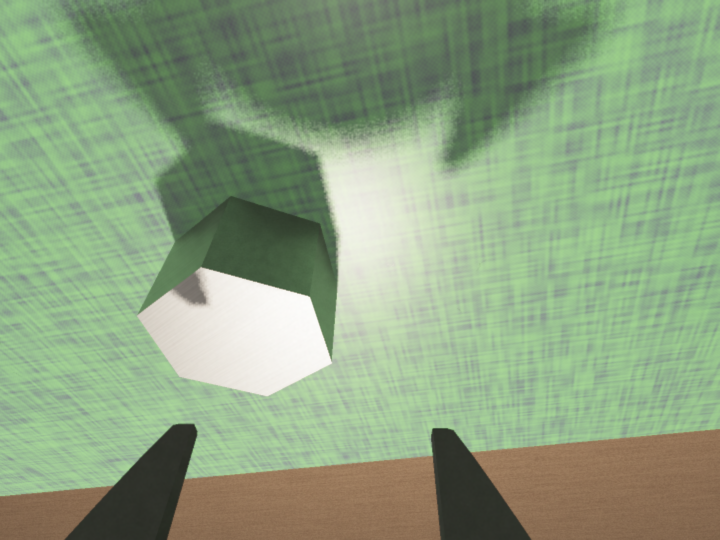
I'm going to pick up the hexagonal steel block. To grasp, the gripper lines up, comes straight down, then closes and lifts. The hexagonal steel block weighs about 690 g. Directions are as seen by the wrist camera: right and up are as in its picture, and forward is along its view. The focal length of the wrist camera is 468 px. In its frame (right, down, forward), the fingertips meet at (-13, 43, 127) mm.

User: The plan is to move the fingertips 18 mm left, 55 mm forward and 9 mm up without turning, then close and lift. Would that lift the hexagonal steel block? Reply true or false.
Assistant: false

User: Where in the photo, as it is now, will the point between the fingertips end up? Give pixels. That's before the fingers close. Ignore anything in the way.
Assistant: (282, 357)

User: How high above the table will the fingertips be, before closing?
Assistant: 17 mm

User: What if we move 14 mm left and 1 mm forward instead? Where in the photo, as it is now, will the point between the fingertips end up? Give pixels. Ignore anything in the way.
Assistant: (262, 428)

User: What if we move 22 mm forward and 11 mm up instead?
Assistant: (320, 372)

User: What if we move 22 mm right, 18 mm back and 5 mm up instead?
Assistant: (398, 435)
